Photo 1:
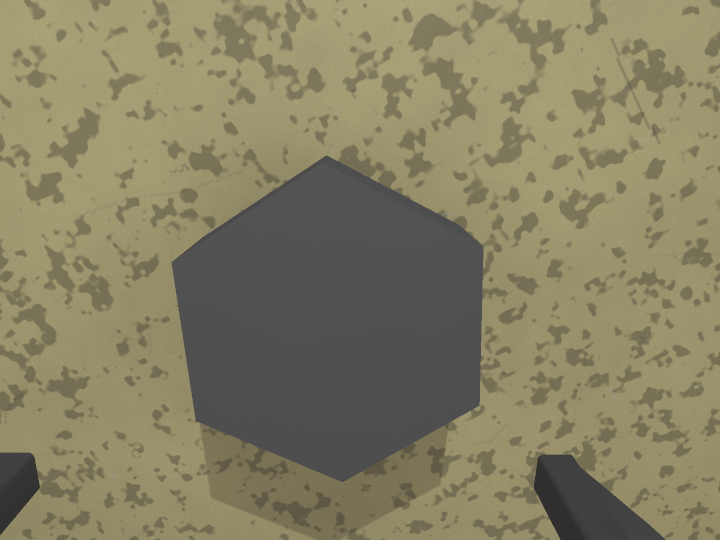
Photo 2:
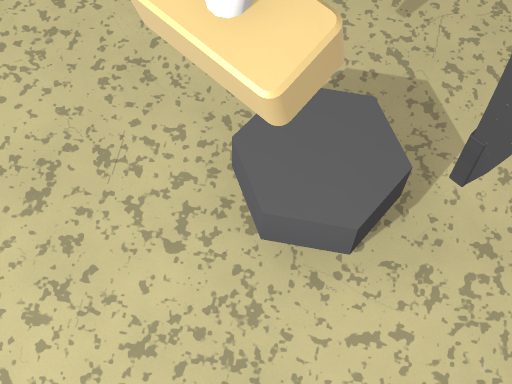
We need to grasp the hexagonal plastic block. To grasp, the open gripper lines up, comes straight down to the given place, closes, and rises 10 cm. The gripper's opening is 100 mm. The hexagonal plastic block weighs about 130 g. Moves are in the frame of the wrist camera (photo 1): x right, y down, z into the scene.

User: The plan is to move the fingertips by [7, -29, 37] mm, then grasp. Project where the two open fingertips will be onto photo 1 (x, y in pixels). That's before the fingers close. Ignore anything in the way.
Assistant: [150, 310] and [513, 314]

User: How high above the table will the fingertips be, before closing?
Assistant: 17 mm

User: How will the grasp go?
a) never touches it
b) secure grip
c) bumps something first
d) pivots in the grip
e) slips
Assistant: b
